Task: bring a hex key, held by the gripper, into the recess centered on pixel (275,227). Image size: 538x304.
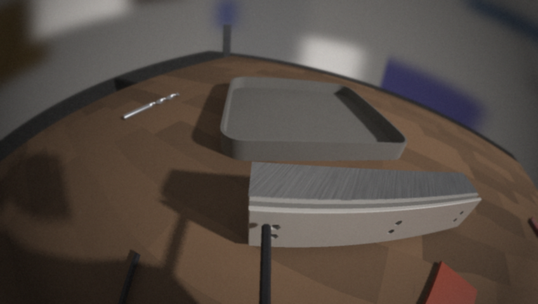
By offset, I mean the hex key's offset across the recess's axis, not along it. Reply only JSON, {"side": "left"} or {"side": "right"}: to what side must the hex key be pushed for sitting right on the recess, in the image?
{"side": "right"}
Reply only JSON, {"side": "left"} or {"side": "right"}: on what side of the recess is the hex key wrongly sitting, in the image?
{"side": "left"}
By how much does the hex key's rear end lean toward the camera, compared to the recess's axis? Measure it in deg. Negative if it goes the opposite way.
0
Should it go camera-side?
No.
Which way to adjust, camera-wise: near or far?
Far.
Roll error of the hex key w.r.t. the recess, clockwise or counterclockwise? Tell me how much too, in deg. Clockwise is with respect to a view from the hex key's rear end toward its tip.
Hard to tell from this view: probably between 24 degrees clockwise and 25 degrees counterclockwise. A closer look or another angle would help.
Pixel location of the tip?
(266, 225)
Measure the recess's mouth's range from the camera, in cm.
8.0 cm
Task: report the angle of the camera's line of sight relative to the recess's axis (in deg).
58 degrees
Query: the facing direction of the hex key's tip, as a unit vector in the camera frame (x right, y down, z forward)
[0.01, -0.60, 0.80]
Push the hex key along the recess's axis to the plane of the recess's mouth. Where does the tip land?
(266, 221)
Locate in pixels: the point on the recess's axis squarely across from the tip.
(275, 231)
